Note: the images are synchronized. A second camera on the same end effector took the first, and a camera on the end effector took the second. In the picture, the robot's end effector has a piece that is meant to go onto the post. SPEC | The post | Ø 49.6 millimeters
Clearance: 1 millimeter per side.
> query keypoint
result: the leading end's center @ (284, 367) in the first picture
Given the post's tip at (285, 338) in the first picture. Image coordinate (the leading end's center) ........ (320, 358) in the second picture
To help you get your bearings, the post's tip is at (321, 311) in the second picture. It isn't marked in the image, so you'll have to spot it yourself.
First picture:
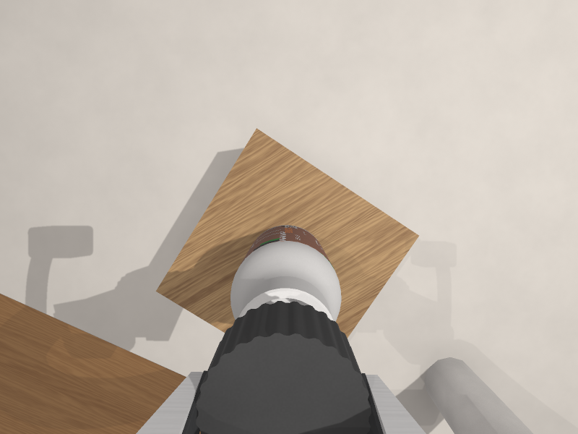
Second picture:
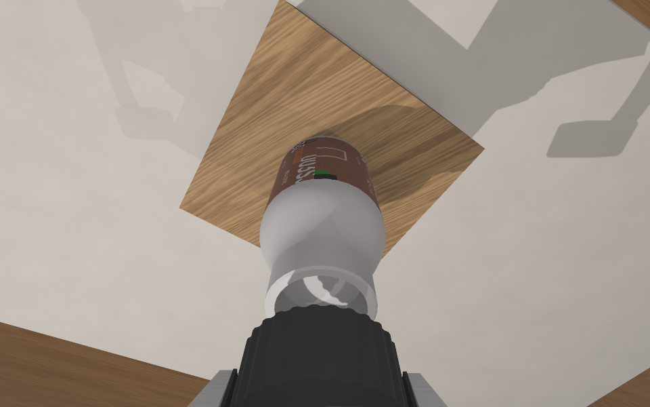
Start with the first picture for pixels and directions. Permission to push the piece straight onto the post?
Yes. It's lined up and straight, so slide it straight on.
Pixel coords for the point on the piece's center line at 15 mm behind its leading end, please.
(284, 394)
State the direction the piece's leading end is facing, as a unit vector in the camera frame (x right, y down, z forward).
[0.00, -0.11, 0.99]
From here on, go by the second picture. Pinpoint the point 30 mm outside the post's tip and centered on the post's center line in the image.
(319, 378)
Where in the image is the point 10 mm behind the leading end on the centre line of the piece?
(319, 384)
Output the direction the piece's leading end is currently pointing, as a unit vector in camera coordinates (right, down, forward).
[0.00, -0.49, 0.87]
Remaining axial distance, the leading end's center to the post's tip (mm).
22.3 mm
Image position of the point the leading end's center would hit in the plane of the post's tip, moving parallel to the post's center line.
(321, 311)
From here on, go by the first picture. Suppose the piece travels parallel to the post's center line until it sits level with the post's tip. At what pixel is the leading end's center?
(285, 338)
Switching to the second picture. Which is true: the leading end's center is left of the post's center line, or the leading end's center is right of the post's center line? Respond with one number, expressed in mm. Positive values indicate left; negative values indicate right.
-0.1
